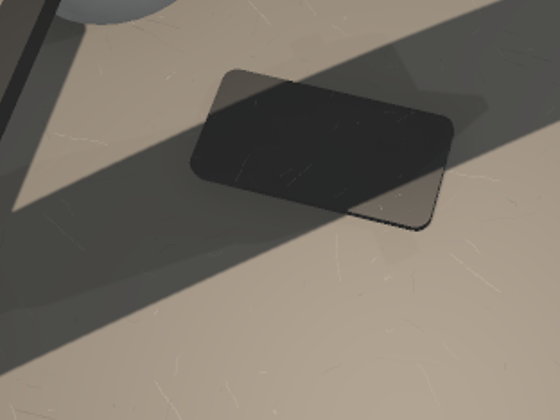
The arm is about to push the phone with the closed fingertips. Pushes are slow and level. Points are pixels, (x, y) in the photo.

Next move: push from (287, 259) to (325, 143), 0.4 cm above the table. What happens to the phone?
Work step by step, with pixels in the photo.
In the photo, it goes mostly up.
The center of mass is at (323, 147).
The push's line passes through the center of mass.
Pushing up, through the center of mass, slides it with almost no turn.
Answer: It slides along with almost no turn.
